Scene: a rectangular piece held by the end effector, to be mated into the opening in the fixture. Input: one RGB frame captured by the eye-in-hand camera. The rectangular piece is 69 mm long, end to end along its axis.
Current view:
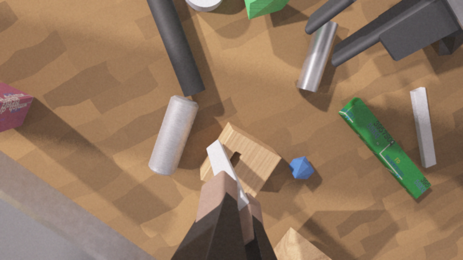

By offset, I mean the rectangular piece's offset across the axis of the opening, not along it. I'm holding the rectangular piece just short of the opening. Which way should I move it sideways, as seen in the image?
Right.
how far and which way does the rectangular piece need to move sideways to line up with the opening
10 mm right
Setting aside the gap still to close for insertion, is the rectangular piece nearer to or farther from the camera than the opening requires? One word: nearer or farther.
nearer
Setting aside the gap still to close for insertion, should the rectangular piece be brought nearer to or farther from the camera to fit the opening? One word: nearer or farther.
farther
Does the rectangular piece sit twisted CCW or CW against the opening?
It sits twisted 19.5° CW.
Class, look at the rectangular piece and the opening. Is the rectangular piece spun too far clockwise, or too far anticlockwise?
clockwise
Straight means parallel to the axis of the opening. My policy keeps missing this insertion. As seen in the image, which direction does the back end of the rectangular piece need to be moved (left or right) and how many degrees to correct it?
Left, 2.5 degrees
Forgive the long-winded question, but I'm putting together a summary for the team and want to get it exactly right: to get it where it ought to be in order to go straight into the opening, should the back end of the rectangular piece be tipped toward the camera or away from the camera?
Toward
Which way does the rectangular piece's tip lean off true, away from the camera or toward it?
Toward
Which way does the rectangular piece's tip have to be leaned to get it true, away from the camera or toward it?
Away
